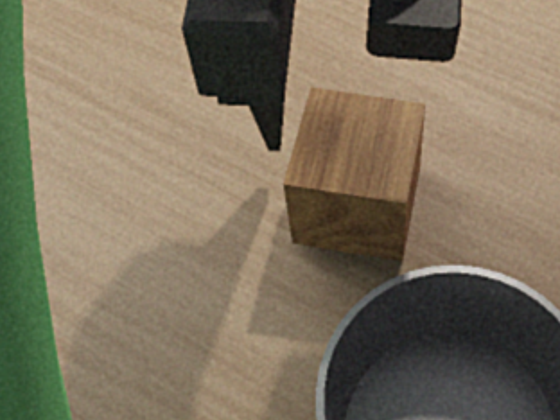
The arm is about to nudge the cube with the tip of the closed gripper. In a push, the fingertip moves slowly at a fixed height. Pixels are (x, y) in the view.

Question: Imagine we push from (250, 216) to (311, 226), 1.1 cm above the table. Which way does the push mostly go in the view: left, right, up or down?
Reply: right

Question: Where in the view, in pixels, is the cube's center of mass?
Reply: (357, 175)

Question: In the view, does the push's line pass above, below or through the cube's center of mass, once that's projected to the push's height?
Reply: Below it

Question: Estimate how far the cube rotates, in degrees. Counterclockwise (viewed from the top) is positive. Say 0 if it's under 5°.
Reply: 17
